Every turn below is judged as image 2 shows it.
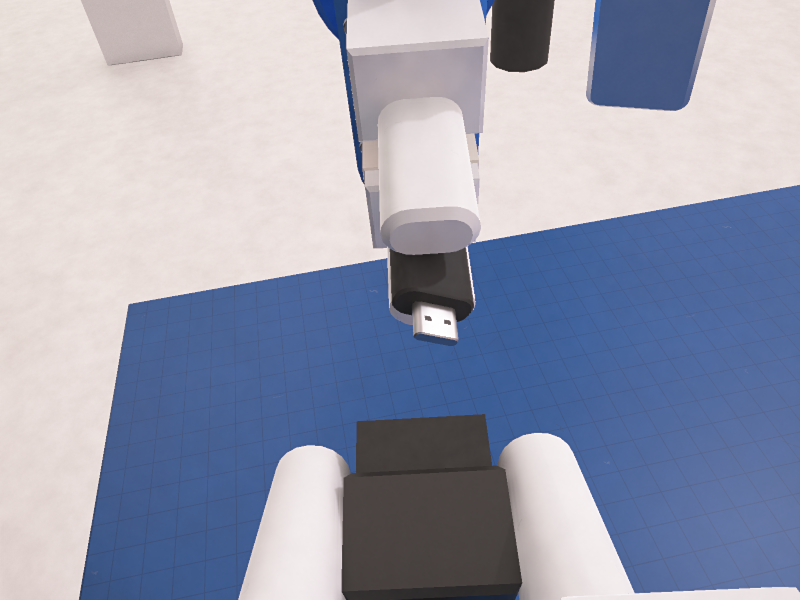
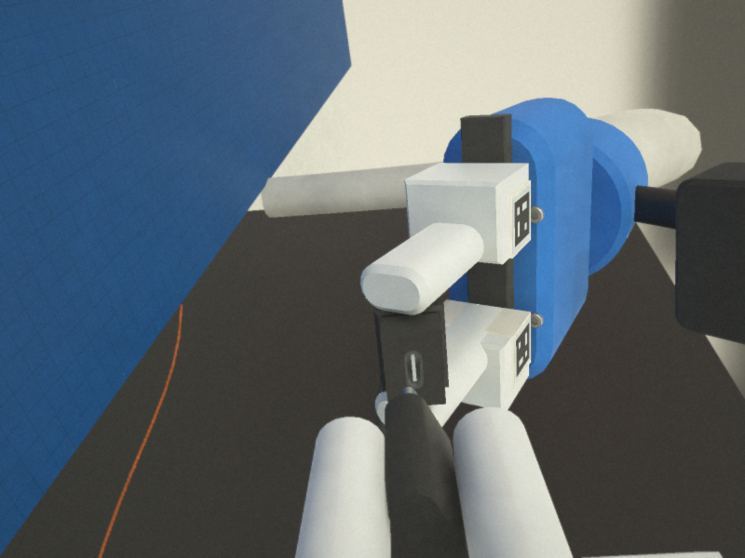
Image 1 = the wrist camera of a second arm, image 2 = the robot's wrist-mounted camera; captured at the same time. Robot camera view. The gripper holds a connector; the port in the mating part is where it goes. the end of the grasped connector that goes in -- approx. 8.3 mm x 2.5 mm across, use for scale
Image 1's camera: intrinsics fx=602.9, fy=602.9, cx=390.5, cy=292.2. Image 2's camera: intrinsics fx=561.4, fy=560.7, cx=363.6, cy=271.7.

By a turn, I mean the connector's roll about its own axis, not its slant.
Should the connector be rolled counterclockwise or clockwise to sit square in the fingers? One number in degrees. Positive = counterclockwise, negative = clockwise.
-24.4
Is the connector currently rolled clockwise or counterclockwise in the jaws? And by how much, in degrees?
24.4° counterclockwise
